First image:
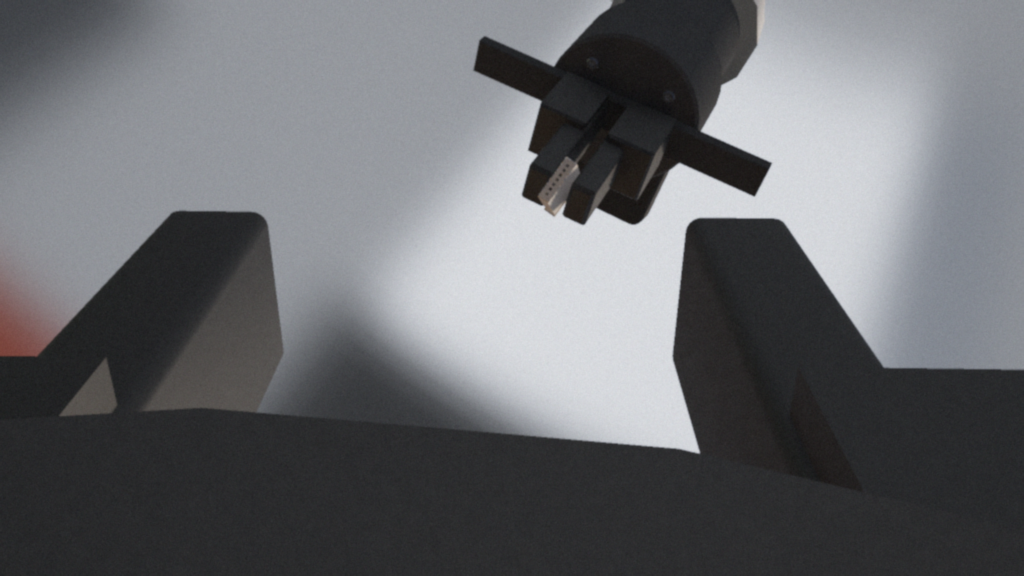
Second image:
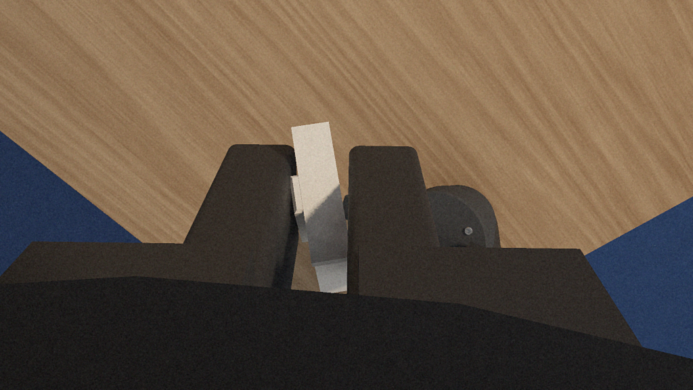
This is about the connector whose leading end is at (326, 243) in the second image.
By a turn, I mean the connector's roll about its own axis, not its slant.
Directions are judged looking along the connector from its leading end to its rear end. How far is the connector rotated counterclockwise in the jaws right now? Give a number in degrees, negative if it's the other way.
-10.2
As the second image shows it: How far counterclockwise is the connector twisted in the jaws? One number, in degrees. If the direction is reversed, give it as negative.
10.2
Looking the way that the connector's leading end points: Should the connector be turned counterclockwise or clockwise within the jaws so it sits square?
Clockwise
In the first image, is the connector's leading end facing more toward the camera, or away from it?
Toward
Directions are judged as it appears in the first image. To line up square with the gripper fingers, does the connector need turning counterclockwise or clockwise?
Counterclockwise
